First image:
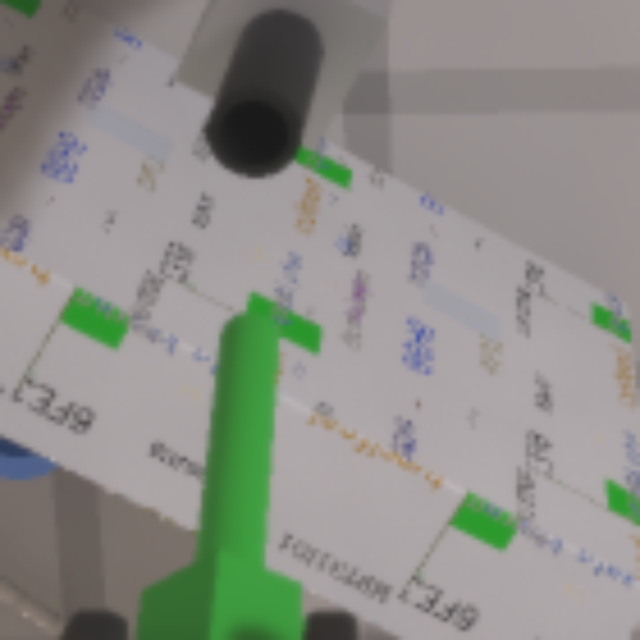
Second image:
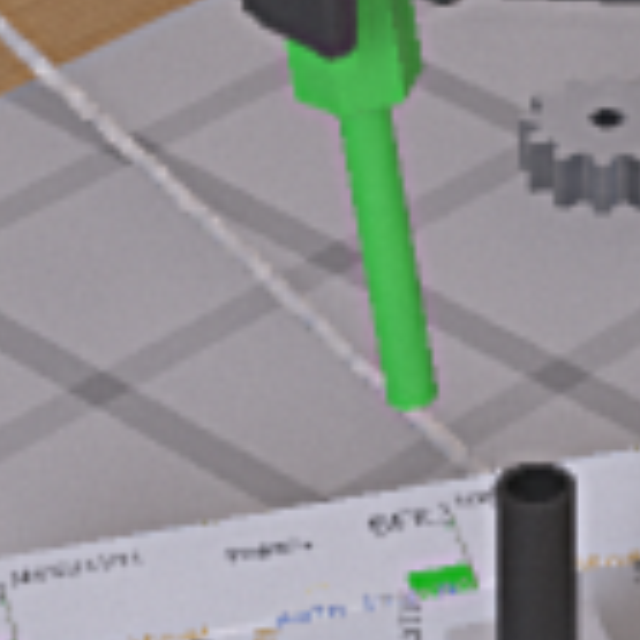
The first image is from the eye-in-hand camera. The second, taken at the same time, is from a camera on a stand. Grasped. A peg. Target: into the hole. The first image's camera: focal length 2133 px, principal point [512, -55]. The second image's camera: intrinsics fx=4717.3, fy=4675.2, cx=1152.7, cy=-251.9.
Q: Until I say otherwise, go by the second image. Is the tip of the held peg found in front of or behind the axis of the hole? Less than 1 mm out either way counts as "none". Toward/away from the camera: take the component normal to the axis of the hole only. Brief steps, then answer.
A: The second image: tip at [412, 395], hole at [535, 485]
The first image: tip at [249, 338], hole at [254, 133]
Let g be the gap along the axis, d the offset away from the second image's camera, and s the offset to the right in the second image
s ≈ -14.2 mm
In the second image it looks 11.2 mm out along the axis: 0.81 g + 0.59 d + 0.01 s = 11.2
In the first image it looks 20.1 mm out along the axis: 0.38 g + 0.84 d - 0.39 s = 20.1
Solving: g = 2.1 mm, d = 16.4 mm
Answer: behind
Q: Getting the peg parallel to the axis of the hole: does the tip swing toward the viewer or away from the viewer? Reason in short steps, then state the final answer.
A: Tip at [412, 395]
30 mm back along its center line: [376, 183]
If it were straight, that would be at [407, 185]
The difference has a component of 4.3 px away from the viewer
At about 4.56 px/mm, that's 4.3 / 4.56 = 0.9 mm
Its back end leans asin(0.9 / 30) = 2° that way, so its tip points toward the viewer
Answer: away
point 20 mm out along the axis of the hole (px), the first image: [228, 212]
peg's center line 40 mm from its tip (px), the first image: [226, 594]
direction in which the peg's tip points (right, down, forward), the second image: [0.07, 0.90, 0.44]
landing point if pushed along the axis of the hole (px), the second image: [413, 409]
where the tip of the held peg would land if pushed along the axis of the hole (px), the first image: [252, 329]
